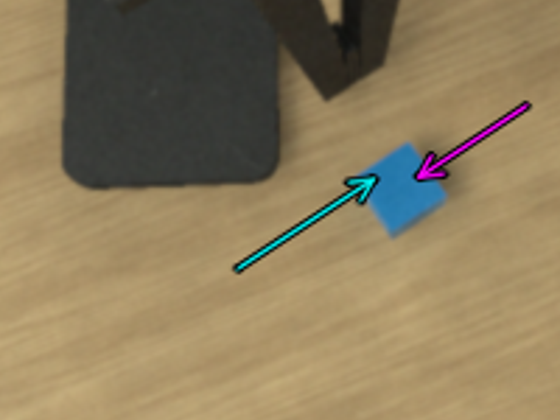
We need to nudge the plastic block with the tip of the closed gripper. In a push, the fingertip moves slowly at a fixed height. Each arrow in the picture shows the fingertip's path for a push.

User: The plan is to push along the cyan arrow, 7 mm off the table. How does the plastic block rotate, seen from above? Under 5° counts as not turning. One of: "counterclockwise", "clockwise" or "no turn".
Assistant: clockwise
